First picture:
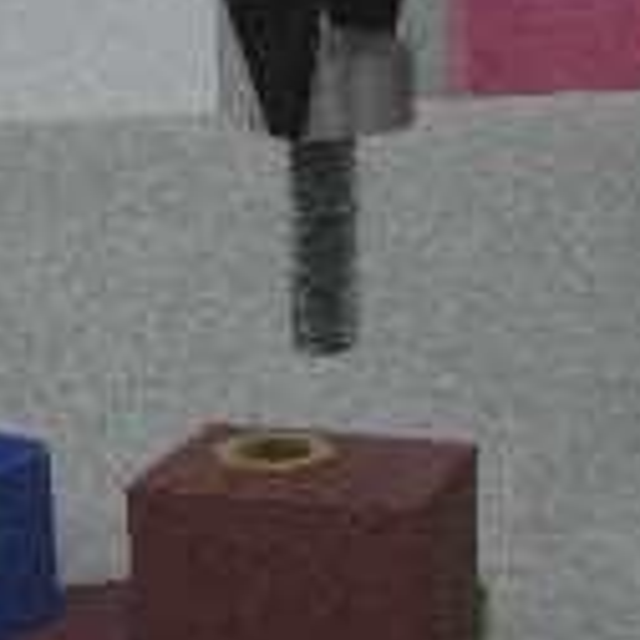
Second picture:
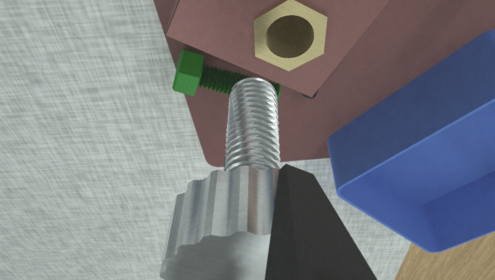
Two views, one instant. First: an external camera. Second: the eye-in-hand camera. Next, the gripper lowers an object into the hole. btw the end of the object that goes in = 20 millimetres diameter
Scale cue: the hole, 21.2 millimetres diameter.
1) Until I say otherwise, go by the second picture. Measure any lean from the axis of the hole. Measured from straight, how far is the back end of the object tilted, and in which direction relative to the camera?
2°, toward the camera
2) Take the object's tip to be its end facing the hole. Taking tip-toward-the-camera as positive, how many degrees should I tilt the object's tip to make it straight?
2 degrees
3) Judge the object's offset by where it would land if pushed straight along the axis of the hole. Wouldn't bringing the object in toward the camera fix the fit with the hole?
Yes
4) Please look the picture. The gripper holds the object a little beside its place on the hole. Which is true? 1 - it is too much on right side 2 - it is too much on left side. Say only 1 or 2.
2
